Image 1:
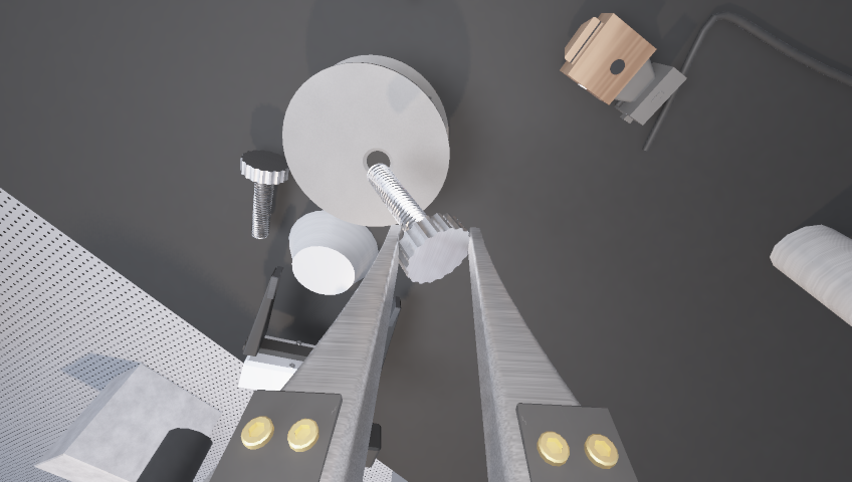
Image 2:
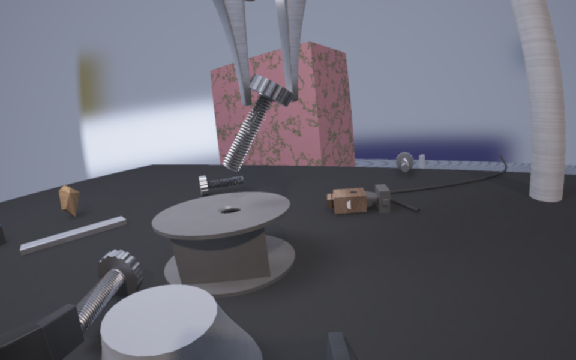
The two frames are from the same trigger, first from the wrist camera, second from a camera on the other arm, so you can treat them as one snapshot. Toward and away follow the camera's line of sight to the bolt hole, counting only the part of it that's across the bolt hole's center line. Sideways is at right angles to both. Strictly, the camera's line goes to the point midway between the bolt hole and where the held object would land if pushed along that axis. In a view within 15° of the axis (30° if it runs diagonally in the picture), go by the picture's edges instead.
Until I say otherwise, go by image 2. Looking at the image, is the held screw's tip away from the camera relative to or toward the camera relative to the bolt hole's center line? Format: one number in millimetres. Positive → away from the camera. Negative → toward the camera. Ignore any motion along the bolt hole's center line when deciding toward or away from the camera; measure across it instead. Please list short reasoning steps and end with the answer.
Image 2: tip at [230, 167], bolt hole at [230, 209]
Image 1: tip at [377, 173], bolt hole at [378, 163]
Let g be the gap along the axis, d the offset away from image 2's camera, and s the offset to the right in image 2
s ≈ 3.6 mm
In image 2 it looks 26.7 mm out along the axis: 0.96 g + 0.27 d = 26.7
In image 1 it looks 4.5 mm out along the axis: 0.4 g - 0.88 d - 0.26 s = 4.5
Solving: g = 26.2 mm, d = 5.7 mm
Final answer: 5.7
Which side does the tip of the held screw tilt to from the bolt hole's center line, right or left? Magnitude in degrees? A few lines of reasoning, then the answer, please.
Tip at [230, 167]
50 mm back along its center line: [265, 98]
If it were straight, that would be at [221, 90]
The difference has a component of 42.6 px right
At about 1.57 px/mm, that's 42.6 / 1.57 = 27.1 mm
Its back end leans asin(27.1 / 50) = 33° that way, so its tip points left
Final answer: Left, 33°
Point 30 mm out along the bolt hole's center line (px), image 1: [368, 185]
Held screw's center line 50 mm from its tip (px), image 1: [427, 239]
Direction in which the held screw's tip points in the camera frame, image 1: [-0.48, -0.65, 0.59]
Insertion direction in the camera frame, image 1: [0.04, -0.56, 0.83]
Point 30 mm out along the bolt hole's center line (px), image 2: [224, 163]
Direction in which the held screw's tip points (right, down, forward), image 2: [-0.47, 0.87, 0.17]
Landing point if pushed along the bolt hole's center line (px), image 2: [235, 206]
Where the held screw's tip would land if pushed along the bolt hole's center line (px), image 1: [385, 154]
